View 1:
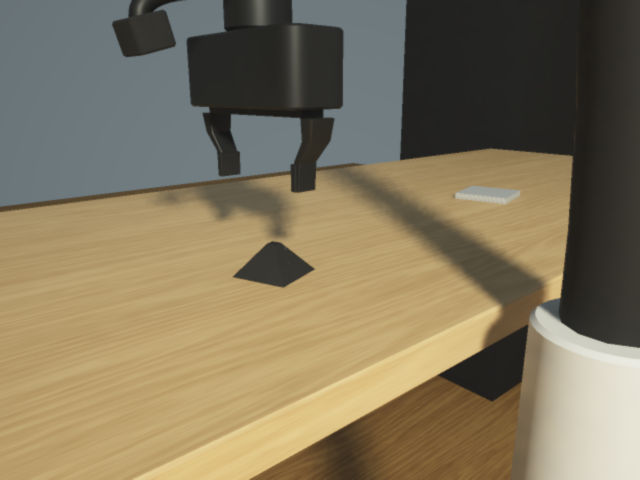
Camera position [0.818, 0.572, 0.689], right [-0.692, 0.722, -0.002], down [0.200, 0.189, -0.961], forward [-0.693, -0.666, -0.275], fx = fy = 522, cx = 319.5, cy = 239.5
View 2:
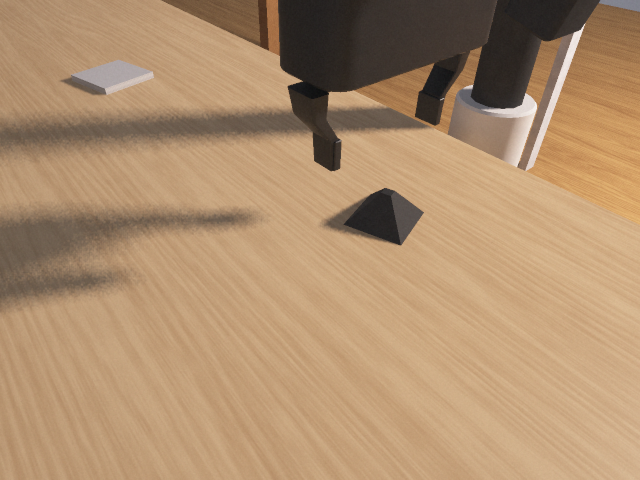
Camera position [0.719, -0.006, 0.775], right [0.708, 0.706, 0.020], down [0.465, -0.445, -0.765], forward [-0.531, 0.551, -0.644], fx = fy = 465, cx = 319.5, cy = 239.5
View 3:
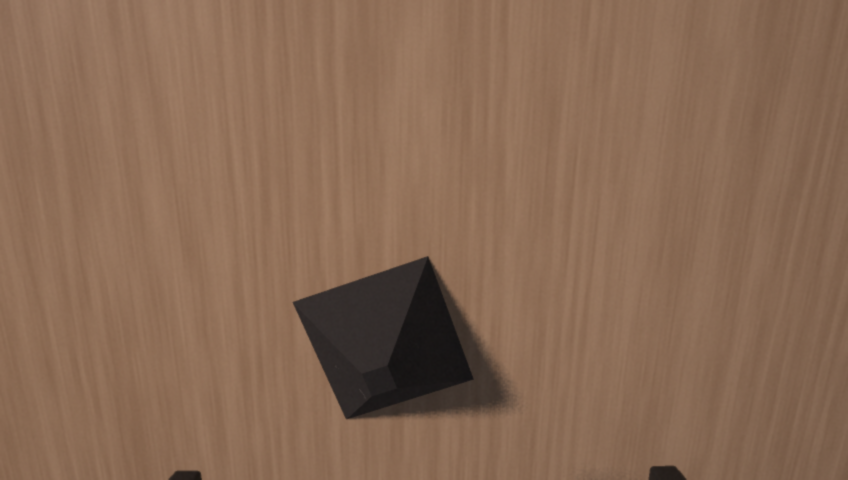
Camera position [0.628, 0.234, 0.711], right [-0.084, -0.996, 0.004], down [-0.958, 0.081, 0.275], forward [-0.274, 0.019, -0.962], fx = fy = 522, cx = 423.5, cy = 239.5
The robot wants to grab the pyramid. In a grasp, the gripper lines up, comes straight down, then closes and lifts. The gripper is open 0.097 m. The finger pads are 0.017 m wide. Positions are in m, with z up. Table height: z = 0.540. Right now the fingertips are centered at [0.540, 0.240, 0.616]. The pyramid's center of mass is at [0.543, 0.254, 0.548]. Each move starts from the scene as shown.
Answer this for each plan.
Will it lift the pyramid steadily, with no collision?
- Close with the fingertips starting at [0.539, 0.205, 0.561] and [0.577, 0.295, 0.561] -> No
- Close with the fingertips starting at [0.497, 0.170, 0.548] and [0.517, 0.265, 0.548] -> No
